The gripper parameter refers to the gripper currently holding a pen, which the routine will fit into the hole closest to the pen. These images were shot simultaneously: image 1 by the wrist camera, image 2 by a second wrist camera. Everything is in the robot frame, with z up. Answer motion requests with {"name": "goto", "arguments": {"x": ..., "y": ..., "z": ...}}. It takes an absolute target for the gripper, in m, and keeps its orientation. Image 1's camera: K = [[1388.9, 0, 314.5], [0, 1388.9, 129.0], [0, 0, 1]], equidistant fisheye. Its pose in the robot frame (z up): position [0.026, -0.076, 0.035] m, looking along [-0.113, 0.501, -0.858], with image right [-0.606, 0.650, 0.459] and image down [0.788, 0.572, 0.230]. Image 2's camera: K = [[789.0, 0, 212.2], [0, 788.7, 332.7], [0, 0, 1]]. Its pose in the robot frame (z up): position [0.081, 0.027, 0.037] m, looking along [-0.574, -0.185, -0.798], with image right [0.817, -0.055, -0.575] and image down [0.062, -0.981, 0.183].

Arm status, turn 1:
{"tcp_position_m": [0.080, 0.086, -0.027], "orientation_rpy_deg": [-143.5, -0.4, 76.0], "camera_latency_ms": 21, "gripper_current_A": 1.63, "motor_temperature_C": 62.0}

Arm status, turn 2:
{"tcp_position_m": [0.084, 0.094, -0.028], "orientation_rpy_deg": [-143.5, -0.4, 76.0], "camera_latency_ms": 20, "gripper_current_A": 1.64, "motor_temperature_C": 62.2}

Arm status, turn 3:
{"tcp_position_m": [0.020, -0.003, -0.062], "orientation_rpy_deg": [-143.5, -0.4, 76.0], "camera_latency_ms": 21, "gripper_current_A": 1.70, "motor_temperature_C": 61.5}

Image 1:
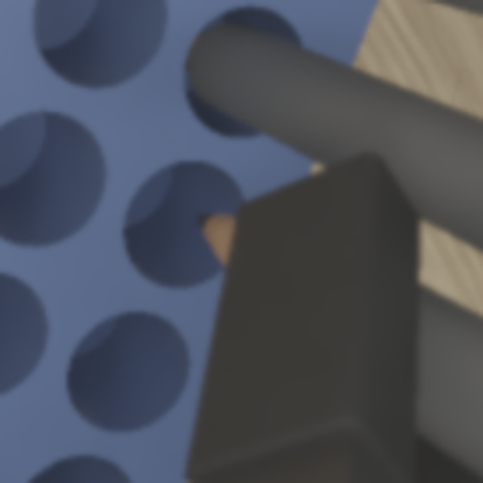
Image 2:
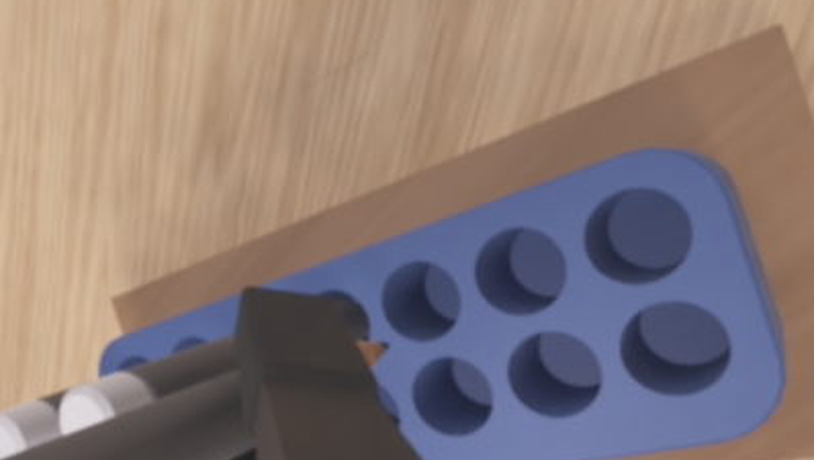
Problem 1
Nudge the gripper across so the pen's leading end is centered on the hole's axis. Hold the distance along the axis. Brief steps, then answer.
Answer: Now at [0.020, -0.003, -0.062]
Move by [0.002, 0.006, 0.000]
x: 0.020 + 0.002 = 0.022
y: -0.003 + 0.006 = 0.003
z: -0.062 + 0.000 = -0.062
Answer: {"name": "goto", "arguments": {"x": 0.022, "y": 0.003, "z": -0.062}}

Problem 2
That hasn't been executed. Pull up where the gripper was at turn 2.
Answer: [0.084, 0.094, -0.028]
